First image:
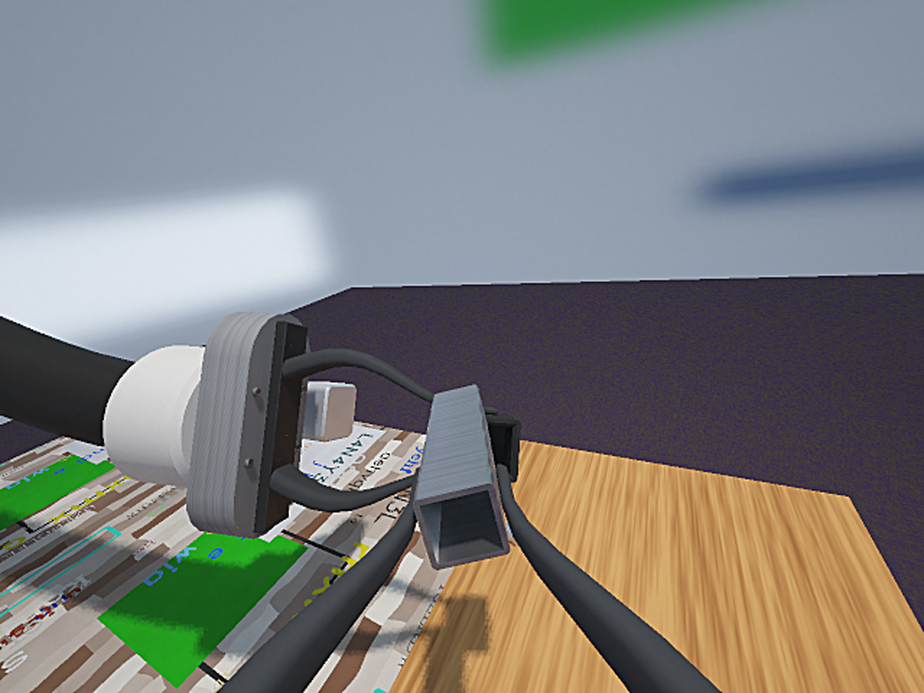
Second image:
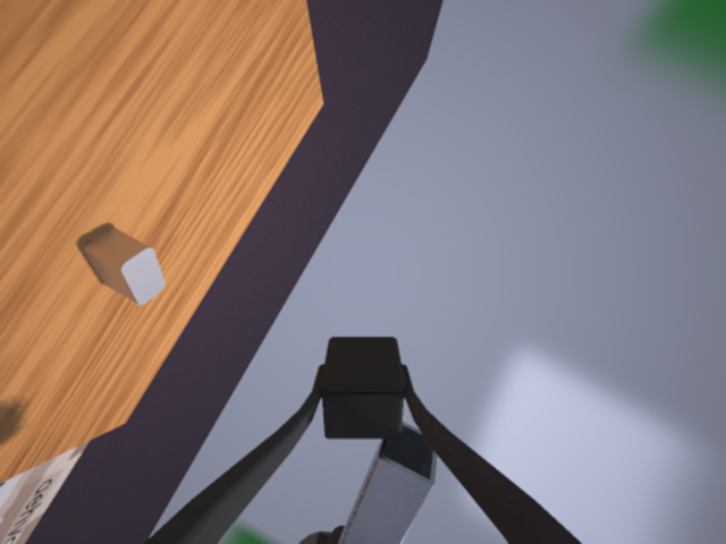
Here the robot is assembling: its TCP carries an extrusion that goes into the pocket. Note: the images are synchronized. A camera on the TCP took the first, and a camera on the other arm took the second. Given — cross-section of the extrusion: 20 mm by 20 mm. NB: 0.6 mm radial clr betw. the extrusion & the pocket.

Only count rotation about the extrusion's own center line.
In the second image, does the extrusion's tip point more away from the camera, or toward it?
toward
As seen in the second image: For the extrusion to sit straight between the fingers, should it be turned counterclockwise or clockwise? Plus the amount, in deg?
counterclockwise, 13°
